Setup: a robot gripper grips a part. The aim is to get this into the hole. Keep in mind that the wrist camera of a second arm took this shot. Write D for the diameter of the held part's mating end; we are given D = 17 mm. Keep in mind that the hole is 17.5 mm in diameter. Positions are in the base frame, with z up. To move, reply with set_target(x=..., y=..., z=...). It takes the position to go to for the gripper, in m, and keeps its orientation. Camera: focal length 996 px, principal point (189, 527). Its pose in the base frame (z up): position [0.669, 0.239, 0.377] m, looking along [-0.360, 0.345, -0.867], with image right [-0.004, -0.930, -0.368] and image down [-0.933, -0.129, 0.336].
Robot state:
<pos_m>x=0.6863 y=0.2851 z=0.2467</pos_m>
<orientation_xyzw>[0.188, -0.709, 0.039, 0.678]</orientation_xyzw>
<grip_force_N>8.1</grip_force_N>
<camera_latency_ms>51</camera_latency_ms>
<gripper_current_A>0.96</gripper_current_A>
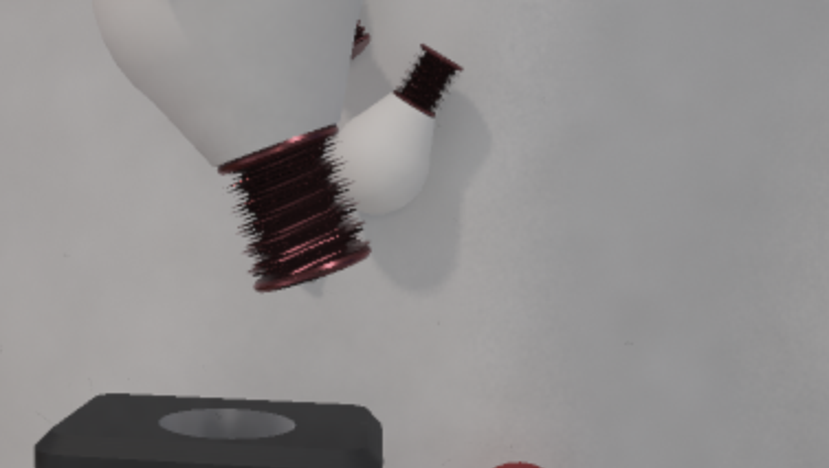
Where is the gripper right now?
x=0.6863 y=0.2851 z=0.2467
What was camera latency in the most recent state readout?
51 ms
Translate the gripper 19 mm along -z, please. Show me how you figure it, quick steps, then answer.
Now at x=0.6863 y=0.2851 z=0.2467
Move by x=0.0000 y=0.0000 z=-0.0190
x: 0.6863 + 0.0000 = 0.6863
y: 0.2851 + 0.0000 = 0.2851
z: 0.2467 - 0.0190 = 0.2277
Answer: set_target(x=0.6863, y=0.2851, z=0.2277)
